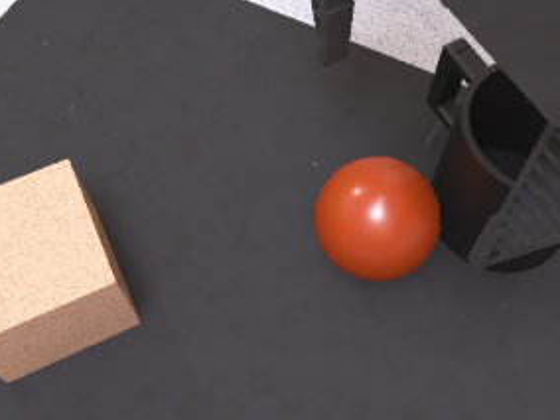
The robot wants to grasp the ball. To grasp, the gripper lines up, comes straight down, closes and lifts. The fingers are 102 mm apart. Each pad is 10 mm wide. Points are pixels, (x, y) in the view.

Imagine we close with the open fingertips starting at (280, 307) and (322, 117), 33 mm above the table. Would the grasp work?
No.
